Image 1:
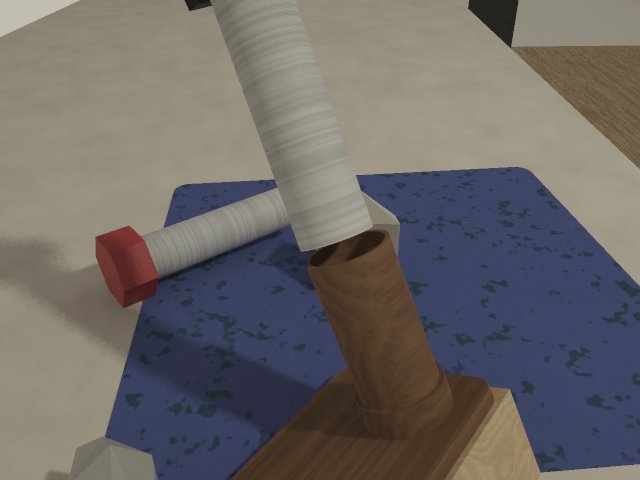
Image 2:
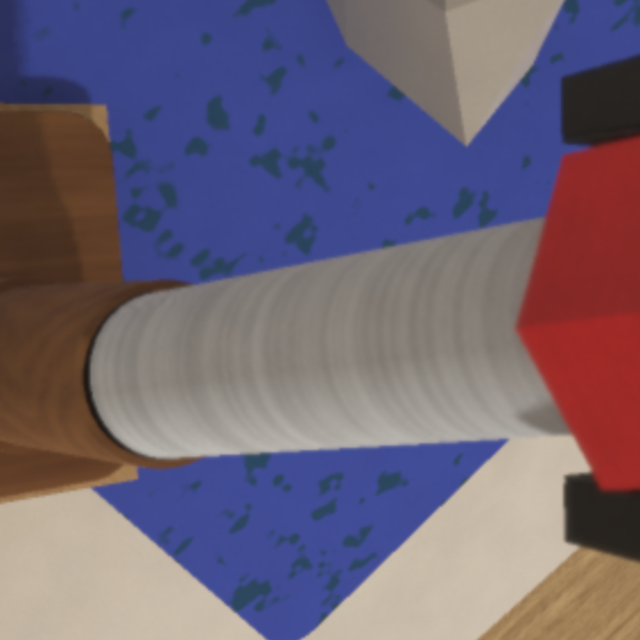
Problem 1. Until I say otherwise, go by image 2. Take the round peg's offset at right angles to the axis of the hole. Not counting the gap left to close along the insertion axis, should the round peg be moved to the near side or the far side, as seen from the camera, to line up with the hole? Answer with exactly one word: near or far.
far
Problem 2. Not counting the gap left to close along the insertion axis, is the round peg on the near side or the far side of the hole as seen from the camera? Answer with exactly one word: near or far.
near
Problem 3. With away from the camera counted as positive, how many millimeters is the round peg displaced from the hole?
-2.7 mm
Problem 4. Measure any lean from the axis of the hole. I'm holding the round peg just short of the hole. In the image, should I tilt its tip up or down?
Up
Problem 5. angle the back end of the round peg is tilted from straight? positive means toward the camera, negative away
-6°
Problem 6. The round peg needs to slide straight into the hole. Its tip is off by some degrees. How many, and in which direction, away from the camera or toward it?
6 degrees, toward the camera.
